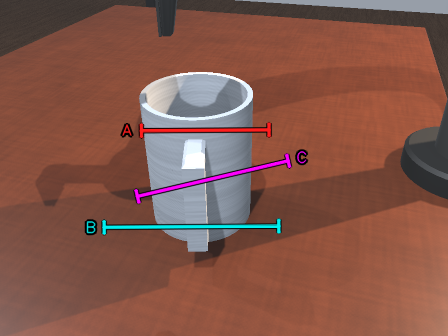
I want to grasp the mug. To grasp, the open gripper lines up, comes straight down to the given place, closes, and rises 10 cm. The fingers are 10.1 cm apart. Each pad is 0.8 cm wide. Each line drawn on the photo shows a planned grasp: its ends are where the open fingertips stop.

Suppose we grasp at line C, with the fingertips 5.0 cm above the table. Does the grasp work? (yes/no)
yes
